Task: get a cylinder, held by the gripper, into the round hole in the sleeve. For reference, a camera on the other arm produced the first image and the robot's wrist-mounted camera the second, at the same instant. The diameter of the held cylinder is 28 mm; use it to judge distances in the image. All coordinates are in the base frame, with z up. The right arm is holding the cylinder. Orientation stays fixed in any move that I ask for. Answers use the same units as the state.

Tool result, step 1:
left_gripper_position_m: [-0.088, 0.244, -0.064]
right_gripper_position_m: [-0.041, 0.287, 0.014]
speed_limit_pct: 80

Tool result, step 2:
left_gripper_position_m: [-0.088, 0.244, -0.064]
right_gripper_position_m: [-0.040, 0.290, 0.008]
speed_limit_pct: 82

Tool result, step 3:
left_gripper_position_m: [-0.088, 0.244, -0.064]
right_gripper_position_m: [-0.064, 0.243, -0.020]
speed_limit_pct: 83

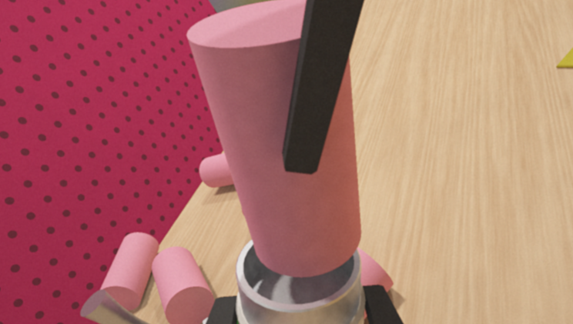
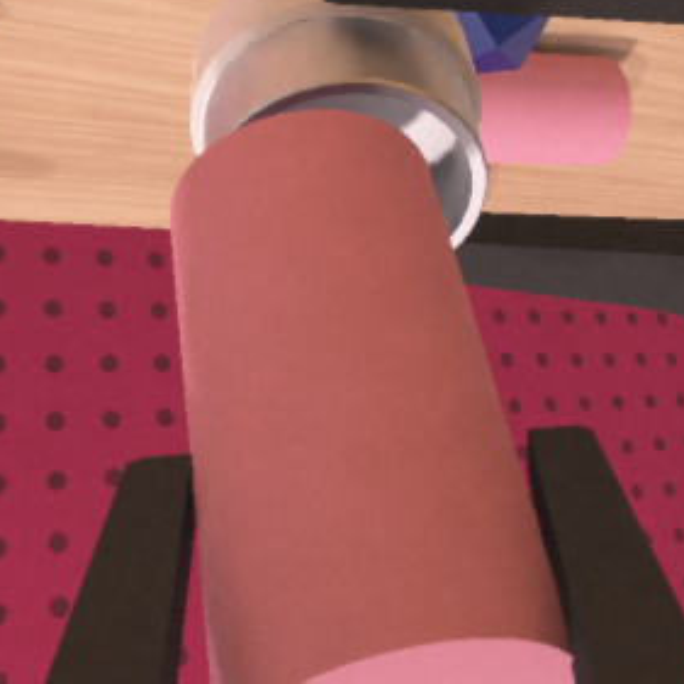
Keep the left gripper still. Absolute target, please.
[-0.088, 0.244, -0.064]

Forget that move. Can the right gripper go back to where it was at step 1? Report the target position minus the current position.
[0.023, 0.044, 0.034]
